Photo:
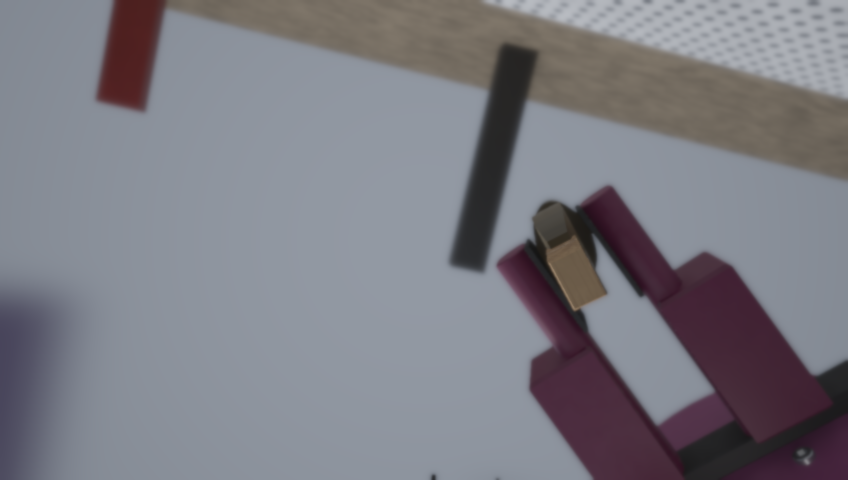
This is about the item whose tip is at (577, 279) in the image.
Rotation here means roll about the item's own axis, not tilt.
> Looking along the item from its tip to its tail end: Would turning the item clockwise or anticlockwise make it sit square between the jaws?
anticlockwise
